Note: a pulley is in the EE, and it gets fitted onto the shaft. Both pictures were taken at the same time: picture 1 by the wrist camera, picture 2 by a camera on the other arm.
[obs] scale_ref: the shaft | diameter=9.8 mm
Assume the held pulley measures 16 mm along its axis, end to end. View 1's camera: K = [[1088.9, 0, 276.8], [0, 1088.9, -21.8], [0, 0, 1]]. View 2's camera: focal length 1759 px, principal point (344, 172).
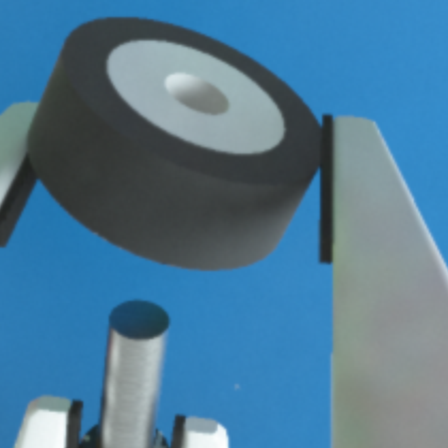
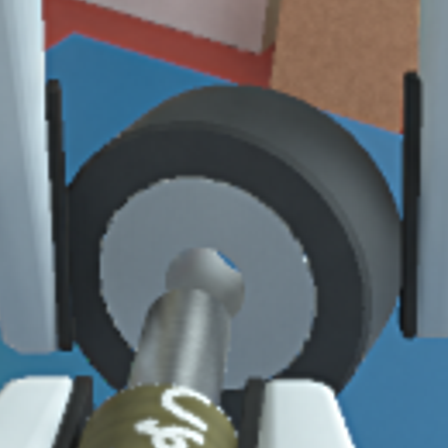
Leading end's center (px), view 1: (157, 178)
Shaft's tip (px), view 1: (139, 319)
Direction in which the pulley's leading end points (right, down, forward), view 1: [-0.41, 0.85, 0.33]
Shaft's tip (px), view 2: (187, 327)
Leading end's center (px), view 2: (204, 286)
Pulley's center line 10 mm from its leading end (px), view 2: (232, 256)
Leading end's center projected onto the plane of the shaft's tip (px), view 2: (187, 373)
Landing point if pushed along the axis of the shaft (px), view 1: (143, 297)

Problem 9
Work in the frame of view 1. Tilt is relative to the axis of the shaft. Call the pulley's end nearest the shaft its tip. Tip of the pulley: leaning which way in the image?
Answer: Left

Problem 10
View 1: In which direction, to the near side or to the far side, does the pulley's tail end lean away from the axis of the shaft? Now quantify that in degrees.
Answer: 0.7 degrees to the near side

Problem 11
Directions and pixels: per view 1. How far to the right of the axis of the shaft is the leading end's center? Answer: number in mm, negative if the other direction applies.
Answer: +0.3

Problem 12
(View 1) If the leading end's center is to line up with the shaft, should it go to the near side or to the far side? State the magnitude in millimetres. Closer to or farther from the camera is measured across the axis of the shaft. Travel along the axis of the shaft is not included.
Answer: 5.7 mm to the near side

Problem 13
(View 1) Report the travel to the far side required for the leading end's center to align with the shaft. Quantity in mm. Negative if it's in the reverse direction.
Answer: -5.7

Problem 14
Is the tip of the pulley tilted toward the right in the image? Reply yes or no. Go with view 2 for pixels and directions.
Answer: no
